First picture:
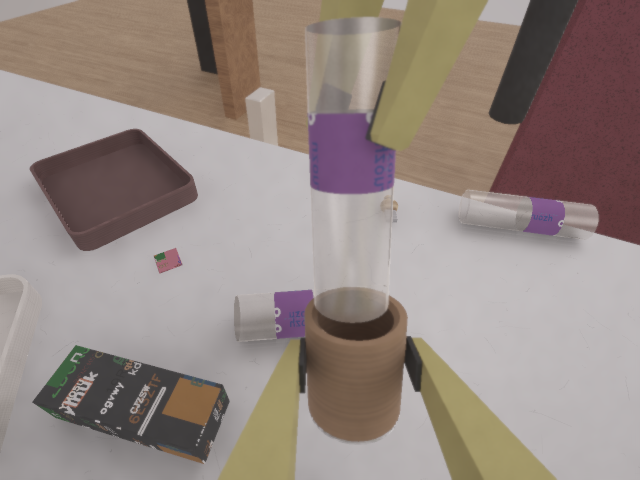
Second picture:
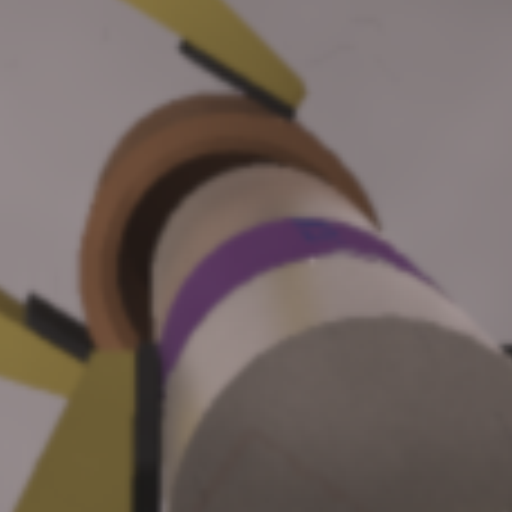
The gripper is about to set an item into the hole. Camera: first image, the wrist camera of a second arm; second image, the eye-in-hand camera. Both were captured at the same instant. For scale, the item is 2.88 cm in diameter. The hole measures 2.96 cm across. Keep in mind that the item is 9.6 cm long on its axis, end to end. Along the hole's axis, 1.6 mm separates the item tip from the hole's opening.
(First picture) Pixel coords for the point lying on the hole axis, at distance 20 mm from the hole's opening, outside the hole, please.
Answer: (356, 266)
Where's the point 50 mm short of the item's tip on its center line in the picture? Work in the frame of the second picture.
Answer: (309, 375)
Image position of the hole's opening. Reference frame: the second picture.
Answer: (232, 271)
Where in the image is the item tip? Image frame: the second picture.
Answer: (266, 282)
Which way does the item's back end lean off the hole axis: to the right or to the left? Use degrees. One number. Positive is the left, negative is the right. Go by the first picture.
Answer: 0
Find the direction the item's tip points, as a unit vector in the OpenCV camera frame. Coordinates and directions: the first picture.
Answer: [0.03, 0.94, 0.35]
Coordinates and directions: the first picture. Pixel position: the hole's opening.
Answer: (355, 312)
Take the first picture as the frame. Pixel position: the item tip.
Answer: (350, 303)
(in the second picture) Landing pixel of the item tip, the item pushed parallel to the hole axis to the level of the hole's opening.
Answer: (265, 279)
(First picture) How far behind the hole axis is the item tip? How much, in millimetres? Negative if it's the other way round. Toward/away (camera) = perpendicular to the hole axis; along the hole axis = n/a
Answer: 3.9
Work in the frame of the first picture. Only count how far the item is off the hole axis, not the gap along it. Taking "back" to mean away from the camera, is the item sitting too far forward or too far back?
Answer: too far back
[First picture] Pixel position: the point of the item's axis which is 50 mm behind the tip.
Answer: (351, 178)
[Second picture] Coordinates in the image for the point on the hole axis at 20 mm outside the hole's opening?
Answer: (240, 301)
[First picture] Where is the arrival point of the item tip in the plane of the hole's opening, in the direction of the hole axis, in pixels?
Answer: (350, 306)
